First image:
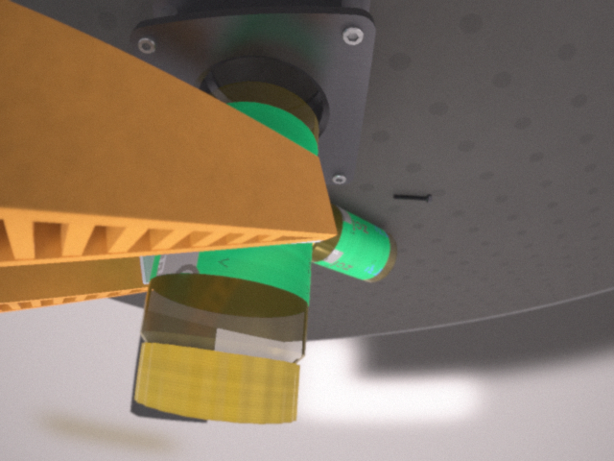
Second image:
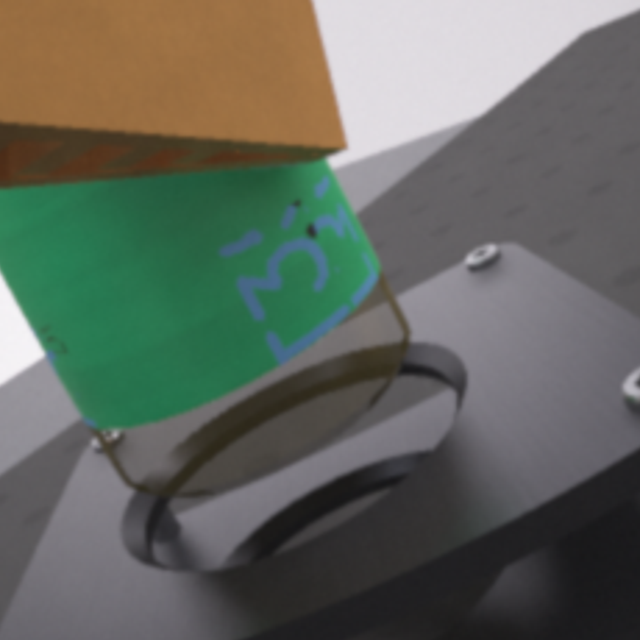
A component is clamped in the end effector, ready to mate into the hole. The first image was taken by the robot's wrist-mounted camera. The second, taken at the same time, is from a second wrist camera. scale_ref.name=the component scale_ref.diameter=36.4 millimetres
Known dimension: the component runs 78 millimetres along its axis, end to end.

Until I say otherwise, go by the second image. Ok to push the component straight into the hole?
Yes. It's lined up and straight, so push it straight in.
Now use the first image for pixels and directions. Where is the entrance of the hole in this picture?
(258, 112)
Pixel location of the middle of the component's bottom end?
(257, 123)
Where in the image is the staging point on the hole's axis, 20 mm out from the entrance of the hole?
(248, 164)
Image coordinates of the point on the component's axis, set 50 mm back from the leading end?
(229, 288)
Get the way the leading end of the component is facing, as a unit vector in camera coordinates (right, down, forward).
[0.06, -0.90, 0.44]
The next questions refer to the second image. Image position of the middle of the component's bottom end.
(269, 409)
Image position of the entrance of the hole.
(287, 444)
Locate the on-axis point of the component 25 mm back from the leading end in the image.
(162, 214)
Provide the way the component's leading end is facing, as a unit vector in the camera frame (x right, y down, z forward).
[0.45, 0.89, 0.07]
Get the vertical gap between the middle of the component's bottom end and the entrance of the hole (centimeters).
0.5 cm
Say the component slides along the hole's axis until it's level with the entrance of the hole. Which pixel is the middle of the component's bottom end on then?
(288, 442)
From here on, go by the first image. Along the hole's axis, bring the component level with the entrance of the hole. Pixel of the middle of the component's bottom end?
(260, 112)
